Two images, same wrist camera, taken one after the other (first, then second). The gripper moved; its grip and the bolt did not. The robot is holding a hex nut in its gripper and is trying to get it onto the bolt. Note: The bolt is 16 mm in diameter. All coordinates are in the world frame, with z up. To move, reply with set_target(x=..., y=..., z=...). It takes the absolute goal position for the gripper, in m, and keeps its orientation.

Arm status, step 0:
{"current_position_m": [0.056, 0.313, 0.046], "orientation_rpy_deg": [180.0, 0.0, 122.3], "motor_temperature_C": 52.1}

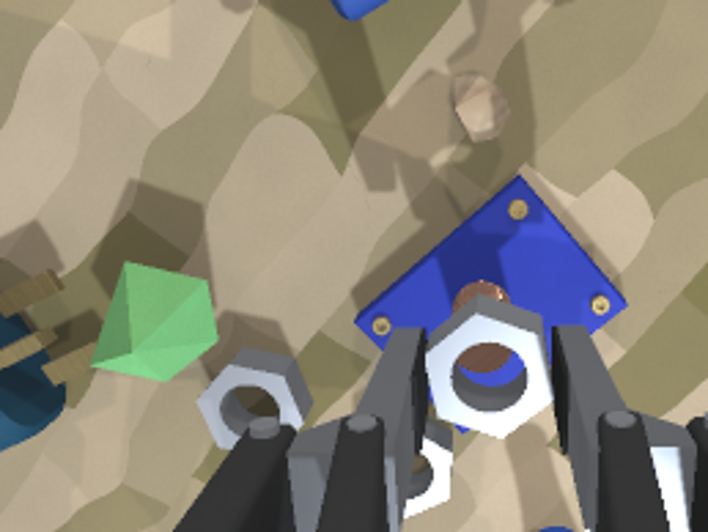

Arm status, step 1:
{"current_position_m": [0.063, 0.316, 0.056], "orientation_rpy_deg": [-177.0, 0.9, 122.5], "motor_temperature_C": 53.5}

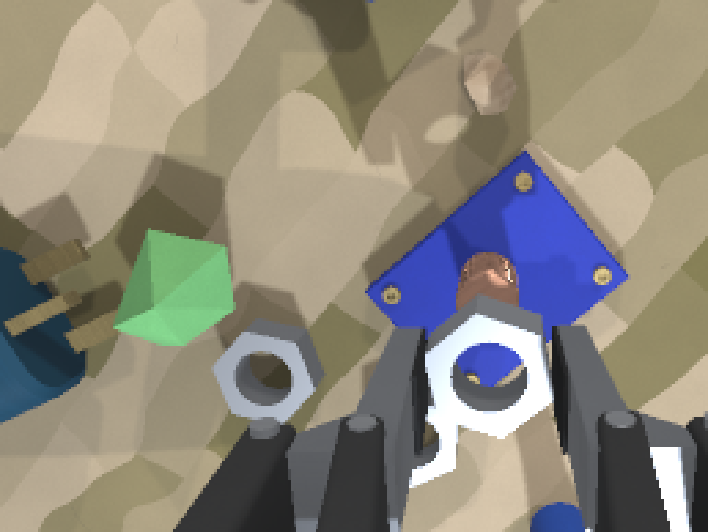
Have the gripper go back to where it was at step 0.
set_target(x=0.056, y=0.313, z=0.046)
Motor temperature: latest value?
53.5 C
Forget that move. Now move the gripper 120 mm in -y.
set_target(x=0.063, y=0.196, z=0.056)
